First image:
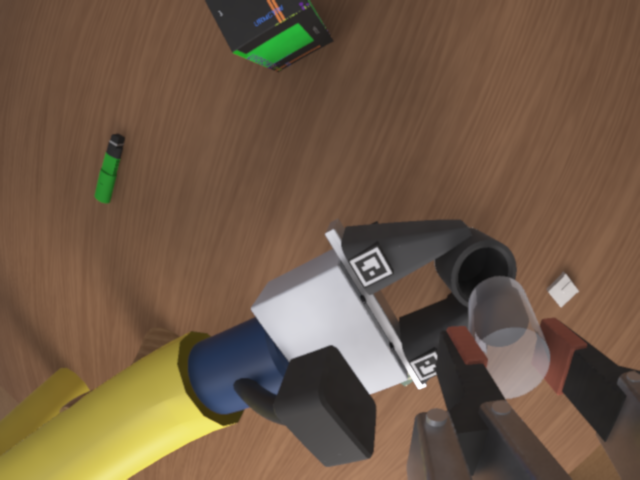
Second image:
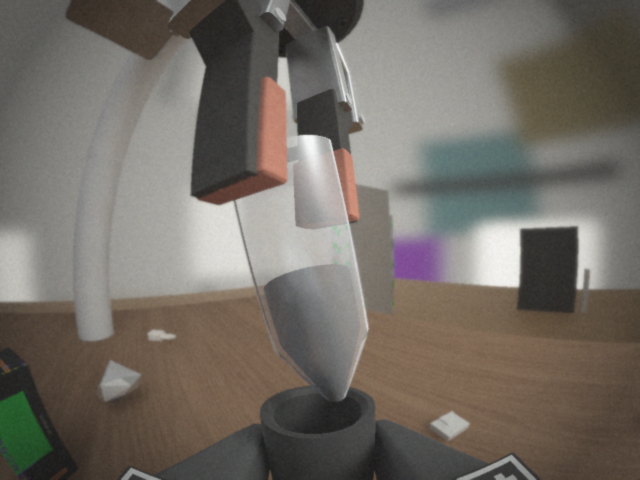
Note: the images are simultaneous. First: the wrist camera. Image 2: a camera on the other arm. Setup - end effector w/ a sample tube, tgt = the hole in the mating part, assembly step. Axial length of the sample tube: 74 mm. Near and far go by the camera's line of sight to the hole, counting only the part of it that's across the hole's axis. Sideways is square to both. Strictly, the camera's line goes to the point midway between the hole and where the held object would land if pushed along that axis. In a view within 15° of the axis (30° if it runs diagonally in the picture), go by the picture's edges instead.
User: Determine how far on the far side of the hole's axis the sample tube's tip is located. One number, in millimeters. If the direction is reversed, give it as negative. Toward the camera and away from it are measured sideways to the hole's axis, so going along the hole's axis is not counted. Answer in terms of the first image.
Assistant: +6.2
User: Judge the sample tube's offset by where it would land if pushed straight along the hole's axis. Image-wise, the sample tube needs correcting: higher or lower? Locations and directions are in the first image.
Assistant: Higher
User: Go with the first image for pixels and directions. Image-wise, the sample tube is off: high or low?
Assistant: Low
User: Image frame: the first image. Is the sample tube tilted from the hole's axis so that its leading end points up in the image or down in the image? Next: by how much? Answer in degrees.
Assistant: 11° up
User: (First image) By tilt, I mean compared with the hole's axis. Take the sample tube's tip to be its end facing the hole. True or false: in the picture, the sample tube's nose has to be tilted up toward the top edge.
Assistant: False
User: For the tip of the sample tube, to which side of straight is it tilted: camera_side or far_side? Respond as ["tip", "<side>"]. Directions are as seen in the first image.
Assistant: ["tip", "far_side"]
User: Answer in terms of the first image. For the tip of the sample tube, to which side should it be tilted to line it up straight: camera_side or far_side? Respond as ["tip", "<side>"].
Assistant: ["tip", "camera_side"]
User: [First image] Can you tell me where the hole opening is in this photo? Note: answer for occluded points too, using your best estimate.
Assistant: [485, 275]
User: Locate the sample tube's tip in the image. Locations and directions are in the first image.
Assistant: [493, 286]
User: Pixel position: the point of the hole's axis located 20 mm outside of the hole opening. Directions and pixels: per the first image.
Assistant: [500, 289]
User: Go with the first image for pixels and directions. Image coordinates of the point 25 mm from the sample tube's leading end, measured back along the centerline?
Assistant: [498, 305]
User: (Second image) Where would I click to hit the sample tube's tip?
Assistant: [335, 395]
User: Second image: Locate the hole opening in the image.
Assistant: [317, 406]
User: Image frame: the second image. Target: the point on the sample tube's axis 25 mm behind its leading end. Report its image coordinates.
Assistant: [319, 332]
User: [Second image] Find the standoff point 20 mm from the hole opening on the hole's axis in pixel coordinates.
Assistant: [313, 351]
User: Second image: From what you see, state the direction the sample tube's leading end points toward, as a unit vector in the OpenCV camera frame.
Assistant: [0.21, 0.97, 0.13]
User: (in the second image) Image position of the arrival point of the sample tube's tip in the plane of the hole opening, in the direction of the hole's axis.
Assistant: [336, 403]
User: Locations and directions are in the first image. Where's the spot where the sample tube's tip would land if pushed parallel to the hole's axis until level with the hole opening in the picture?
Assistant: [491, 284]
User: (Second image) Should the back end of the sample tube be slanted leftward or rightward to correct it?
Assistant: It should be slanted rightward.
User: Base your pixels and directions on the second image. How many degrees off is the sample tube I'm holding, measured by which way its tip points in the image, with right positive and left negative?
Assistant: 9°
